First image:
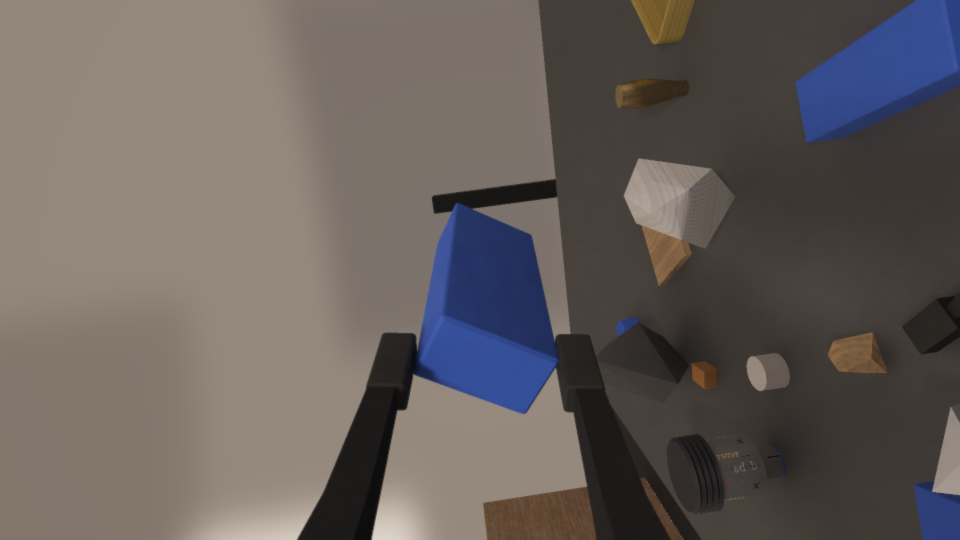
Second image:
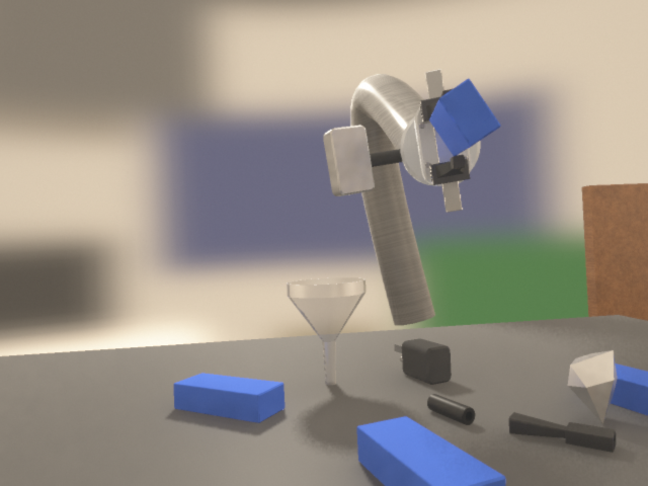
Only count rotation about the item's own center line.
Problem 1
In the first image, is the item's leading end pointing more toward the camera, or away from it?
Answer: Away

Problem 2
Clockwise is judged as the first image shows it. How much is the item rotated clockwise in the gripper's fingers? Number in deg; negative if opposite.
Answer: 25

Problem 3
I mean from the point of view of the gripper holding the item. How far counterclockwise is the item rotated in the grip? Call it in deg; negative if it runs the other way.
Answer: -25
